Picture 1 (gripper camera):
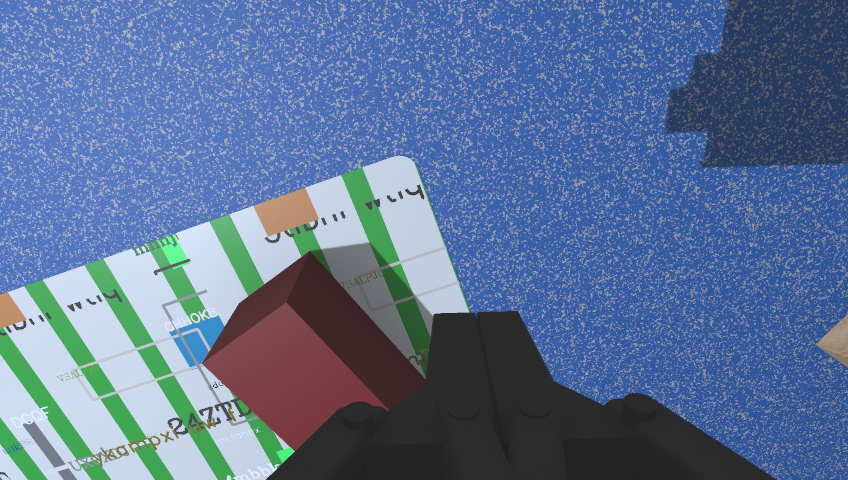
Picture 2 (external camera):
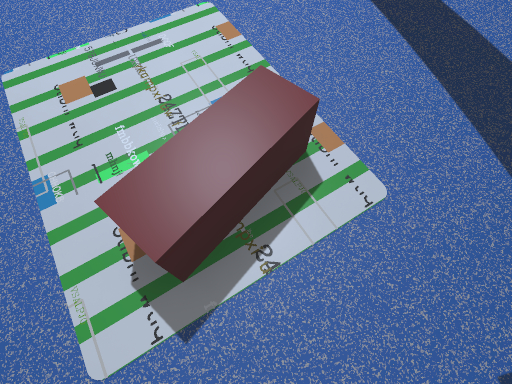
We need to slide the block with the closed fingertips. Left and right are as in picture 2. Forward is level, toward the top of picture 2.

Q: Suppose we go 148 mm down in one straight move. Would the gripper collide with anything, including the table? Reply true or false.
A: false
